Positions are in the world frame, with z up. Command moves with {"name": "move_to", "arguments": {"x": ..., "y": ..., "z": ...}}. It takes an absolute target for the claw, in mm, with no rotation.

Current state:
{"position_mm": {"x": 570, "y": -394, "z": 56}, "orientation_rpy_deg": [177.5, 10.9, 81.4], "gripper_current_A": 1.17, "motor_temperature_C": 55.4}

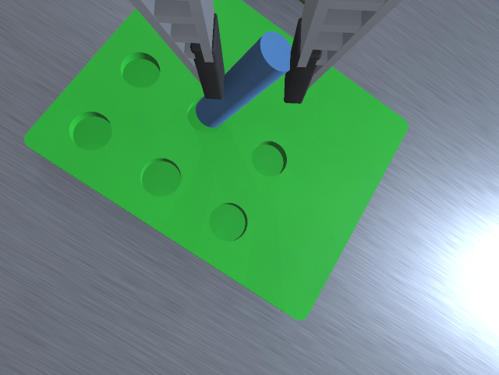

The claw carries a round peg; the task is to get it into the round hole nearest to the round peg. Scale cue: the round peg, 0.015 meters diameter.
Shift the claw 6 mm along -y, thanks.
{"name": "move_to", "arguments": {"x": 570, "y": -400, "z": 56}}
